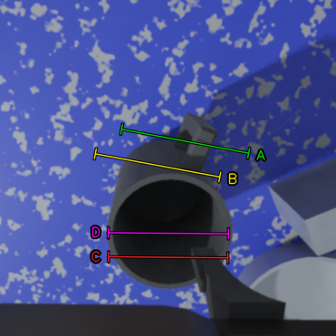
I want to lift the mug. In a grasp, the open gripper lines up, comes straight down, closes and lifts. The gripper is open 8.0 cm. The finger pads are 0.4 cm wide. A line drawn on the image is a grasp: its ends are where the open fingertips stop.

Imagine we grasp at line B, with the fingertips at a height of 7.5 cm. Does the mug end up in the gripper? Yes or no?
Yes
